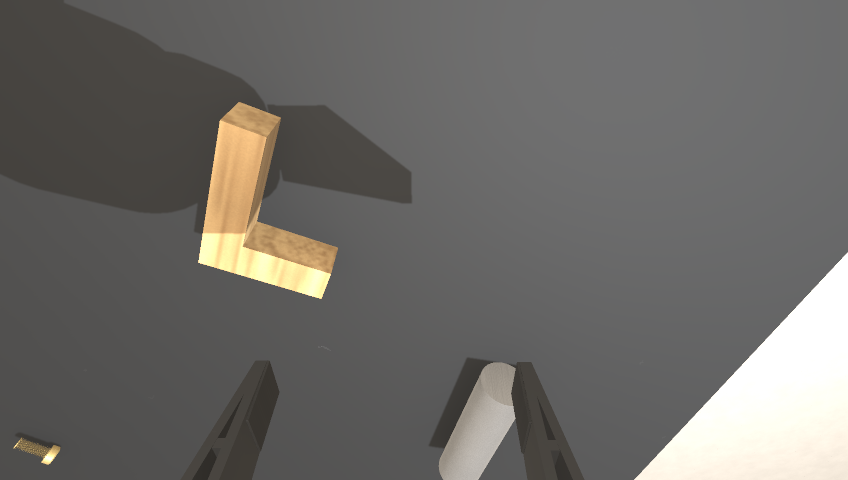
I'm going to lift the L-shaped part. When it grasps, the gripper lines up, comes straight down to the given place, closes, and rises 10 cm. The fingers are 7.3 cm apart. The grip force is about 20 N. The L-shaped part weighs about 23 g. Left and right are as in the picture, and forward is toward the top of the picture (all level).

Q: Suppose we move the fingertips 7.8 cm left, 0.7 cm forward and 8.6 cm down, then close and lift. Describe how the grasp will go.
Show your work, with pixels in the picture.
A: Open fingertips: (155, 208) and (315, 209)
Their height above the table: 0.5 cm
Way in: clear.
The fingers overlap it by 1.5 cm from their tips.
Width at the pads: 2.3 cm
Once gripped, the pads press on it head-on.
Weight: about 23 g
Center of mass: (257, 219), 1.0 cm horizontally from the middle of where it's gripped
The pads can hold that.
Answer: It's held firmly, and lifts cleanly.

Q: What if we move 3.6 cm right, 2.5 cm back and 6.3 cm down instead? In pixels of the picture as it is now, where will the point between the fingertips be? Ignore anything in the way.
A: (484, 295)

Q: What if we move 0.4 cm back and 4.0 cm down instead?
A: (401, 296)

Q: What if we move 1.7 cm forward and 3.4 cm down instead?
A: (398, 264)

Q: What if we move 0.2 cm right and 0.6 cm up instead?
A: (398, 394)

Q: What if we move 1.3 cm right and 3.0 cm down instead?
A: (435, 308)

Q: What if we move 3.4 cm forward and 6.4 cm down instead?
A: (401, 179)
